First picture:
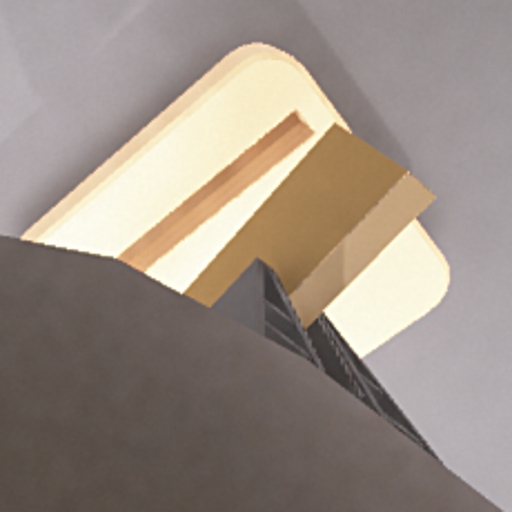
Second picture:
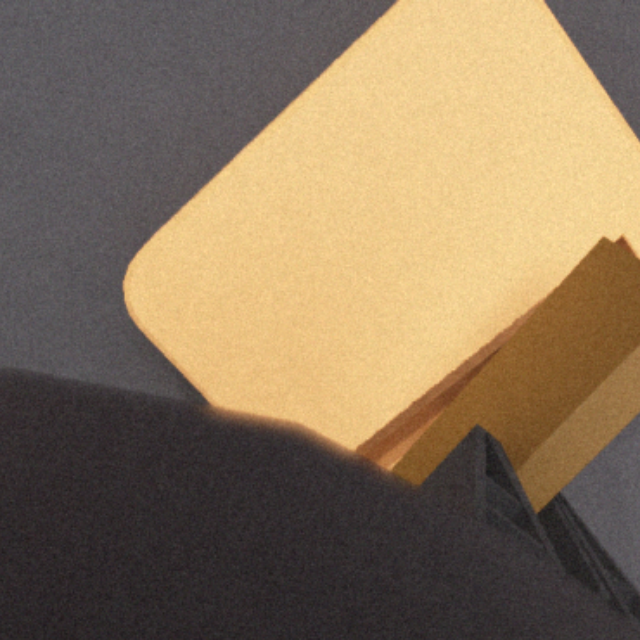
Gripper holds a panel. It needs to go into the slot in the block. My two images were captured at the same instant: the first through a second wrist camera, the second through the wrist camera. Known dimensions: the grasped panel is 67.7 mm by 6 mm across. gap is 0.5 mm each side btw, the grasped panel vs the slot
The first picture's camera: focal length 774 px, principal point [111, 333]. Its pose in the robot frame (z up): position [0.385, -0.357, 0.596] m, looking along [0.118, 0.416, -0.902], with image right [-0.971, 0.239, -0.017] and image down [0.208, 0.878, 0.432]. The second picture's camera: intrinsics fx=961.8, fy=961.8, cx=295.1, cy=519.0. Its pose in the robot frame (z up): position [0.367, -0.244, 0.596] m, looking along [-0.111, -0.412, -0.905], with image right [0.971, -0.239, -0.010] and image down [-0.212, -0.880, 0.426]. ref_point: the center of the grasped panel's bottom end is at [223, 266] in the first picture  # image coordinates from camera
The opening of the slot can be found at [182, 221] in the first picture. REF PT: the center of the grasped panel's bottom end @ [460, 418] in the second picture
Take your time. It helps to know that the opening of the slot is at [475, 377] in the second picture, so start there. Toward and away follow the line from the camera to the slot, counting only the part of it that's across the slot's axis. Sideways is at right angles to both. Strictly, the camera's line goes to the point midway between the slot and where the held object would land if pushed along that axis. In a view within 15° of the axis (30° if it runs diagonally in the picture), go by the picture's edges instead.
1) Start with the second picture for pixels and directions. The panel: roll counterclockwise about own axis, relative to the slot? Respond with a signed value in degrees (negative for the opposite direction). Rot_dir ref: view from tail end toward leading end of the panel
10
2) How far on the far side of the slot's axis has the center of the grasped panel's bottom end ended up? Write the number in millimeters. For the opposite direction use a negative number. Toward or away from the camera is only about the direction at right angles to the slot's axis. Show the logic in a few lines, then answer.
The second picture: leading end at [460, 418], slot at [475, 377]
The first picture: leading end at [223, 266], slot at [182, 221]
Let g be the gap along the axis, d the offset away from the second picture's camera, and s the offset to the right in the second picture
s ≈ -5.2 mm
In the second picture it looks 4.6 mm out along the axis: 0.33 g + 0.94 d + 0.04 s = 4.6
In the first picture it looks 10.6 mm out along the axis: 0.31 g - 0.92 d + 0.24 s = 10.6
Solving: g = 26.2 mm, d = -4.1 mm
Answer: -4.1
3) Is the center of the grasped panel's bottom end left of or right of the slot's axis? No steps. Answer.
Left
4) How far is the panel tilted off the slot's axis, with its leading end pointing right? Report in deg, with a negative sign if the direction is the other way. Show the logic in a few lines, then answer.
Leading end at [460, 418]
10 mm back along its center line: [468, 440]
If it were straight, that would be at [470, 440]
The difference has a component of 1.7 px left
At about 6.79 px/mm, that's 1.7 / 6.79 = 0.3 mm
Its tail end leans asin(0.3 / 10) = 2° that way, so its leading end points right
Answer: 2
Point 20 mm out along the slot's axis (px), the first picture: [189, 250]
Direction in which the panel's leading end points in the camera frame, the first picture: [-0.01, -0.43, 0.90]
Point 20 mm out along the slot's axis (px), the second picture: [494, 412]
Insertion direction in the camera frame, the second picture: [0.01, -0.43, 0.90]
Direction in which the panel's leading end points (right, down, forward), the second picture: [0.04, -0.43, 0.90]
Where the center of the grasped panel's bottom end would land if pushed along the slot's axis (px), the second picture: [440, 371]
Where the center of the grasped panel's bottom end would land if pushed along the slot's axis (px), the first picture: [210, 226]
